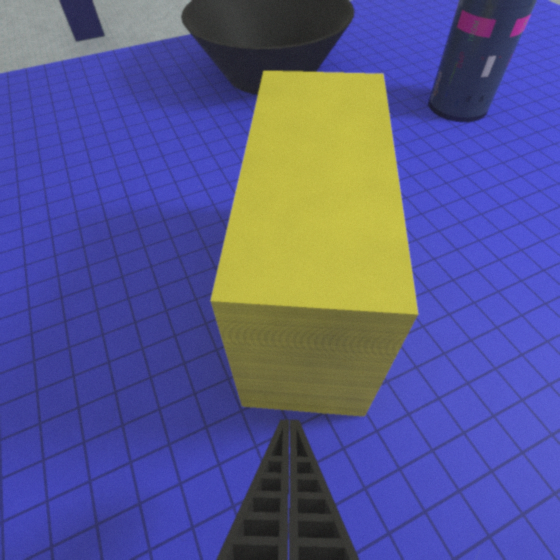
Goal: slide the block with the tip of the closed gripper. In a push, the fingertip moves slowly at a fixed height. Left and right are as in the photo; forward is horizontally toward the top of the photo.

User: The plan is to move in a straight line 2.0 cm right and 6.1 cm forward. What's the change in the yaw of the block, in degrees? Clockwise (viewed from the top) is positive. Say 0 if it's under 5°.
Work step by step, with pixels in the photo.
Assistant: The push goes from (289, 438) to (332, 294).
In the photo, it goes mostly up.
The center of mass is at (313, 239). Projected to the push's height, it's at (313, 232).
The push's line passes right of the center of mass.
Pushing up, right of the center of mass, turns it counterclockwise.
Answer: -7

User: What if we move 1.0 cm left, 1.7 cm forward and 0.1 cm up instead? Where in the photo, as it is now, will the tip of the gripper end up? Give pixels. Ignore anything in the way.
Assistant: (261, 390)

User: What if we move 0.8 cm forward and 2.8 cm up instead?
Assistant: (288, 387)

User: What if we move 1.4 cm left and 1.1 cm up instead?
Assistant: (246, 430)

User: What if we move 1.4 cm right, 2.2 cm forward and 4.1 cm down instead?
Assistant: (317, 412)
